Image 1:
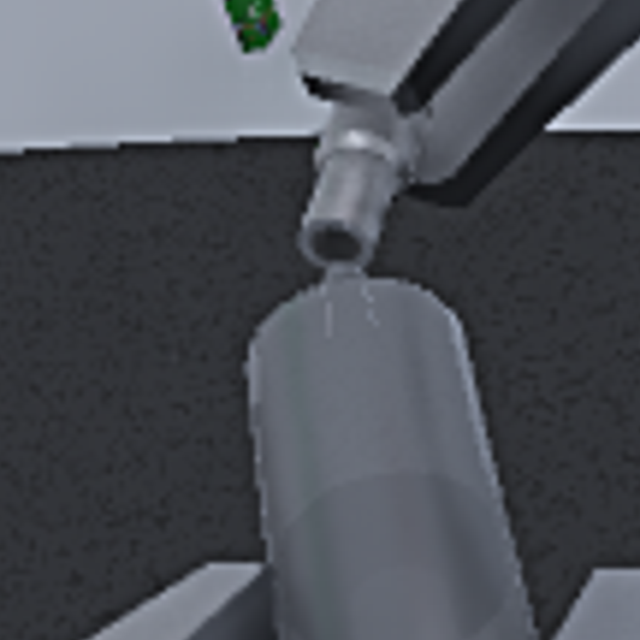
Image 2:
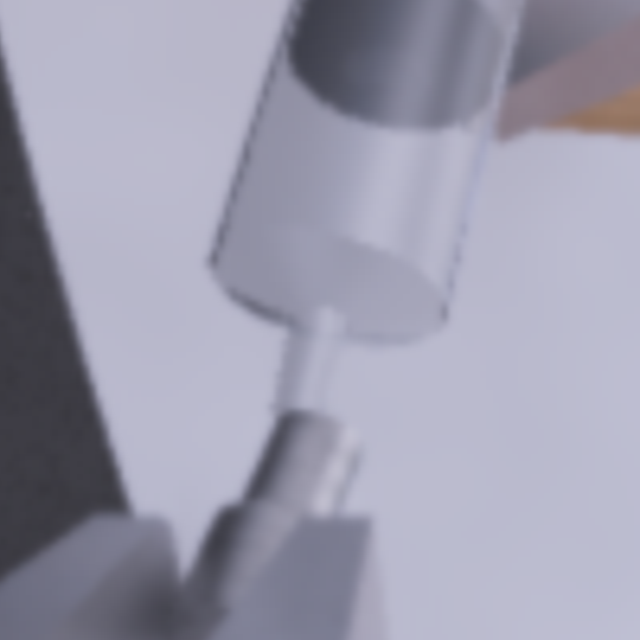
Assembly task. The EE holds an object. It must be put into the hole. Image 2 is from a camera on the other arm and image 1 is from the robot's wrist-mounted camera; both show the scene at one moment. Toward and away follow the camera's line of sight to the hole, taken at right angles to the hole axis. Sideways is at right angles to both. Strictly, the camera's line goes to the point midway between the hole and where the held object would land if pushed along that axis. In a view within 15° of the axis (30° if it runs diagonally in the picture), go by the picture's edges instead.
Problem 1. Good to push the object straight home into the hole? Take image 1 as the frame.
No. Tilt the object's tail end 17° left and 11° farther from the camera, pivoting on its tip. Shift the object 1.9 mm left and 2.0 mm closer to the camera. Then guide it straight in.
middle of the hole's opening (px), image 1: (335, 245)
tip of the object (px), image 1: (343, 278)
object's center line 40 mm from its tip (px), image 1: (392, 570)
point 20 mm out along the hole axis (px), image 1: (289, 390)
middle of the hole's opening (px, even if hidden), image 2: (317, 443)
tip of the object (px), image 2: (295, 418)
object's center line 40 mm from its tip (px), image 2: (394, 50)
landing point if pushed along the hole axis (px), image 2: (287, 436)
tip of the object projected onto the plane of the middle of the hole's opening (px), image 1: (348, 262)
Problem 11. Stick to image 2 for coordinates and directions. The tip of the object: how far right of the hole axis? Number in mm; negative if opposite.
-2.7
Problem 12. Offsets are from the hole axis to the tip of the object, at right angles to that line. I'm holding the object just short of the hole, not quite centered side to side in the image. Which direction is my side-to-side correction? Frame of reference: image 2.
Rightward.
